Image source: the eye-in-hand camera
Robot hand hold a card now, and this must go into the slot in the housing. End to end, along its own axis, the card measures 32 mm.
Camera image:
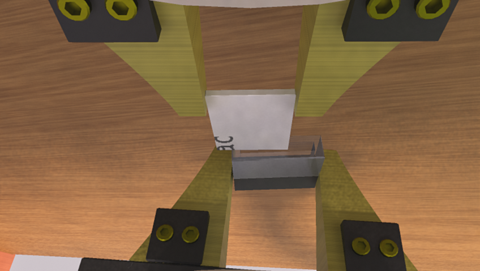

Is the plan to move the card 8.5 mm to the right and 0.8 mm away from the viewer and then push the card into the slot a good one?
Not yet. Tilt the card's rear end 4° away from the viewer, pivoting on its leading end. Roll it 2° anticlockwise, as seen from its rear end. Then make that move, and push it straight in.

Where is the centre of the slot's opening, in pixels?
(277, 147)

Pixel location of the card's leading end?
(252, 147)

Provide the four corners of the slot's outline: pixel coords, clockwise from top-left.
(239, 144), (313, 141), (315, 150), (240, 153)

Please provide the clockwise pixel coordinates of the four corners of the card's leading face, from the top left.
(217, 144), (287, 144), (287, 149), (217, 150)

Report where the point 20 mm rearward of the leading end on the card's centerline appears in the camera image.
(251, 116)

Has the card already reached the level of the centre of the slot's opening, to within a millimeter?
yes

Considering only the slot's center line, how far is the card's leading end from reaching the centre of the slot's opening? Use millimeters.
0.4 mm

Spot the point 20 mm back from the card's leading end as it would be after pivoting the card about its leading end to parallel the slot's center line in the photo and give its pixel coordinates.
(252, 112)
